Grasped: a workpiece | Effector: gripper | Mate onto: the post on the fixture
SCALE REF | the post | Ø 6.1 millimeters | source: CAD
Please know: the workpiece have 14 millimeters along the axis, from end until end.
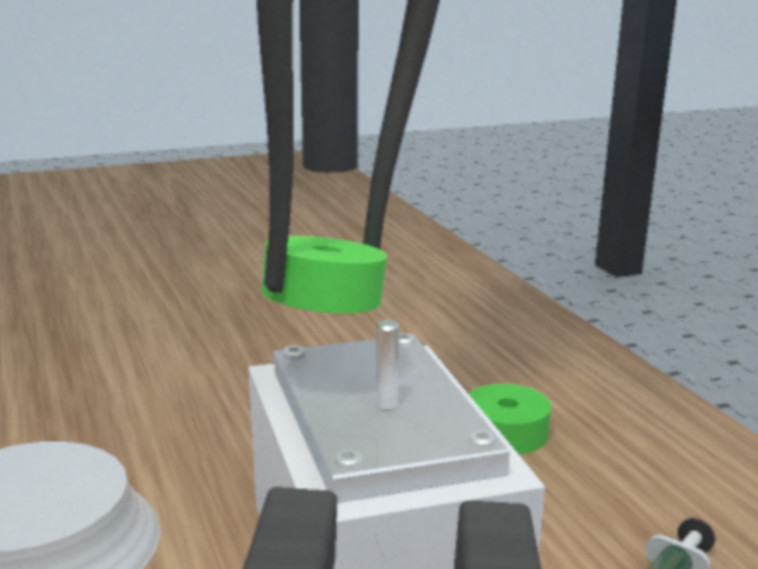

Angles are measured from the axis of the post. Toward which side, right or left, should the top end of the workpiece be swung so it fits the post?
left
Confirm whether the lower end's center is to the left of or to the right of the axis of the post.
left
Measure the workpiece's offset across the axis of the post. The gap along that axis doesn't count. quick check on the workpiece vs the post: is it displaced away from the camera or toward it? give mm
away from the camera, 11.6 mm
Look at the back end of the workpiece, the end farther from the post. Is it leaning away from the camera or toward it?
Away
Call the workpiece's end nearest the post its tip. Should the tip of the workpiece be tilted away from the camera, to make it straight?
Yes
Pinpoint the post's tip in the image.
(387, 323)
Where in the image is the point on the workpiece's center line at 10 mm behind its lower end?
(325, 262)
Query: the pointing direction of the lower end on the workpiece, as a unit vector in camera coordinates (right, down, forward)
[-0.12, 0.95, 0.28]
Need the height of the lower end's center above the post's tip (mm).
3.1 mm
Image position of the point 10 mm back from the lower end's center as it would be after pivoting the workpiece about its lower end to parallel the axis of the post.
(320, 263)
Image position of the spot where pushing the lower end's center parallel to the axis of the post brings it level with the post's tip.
(321, 307)
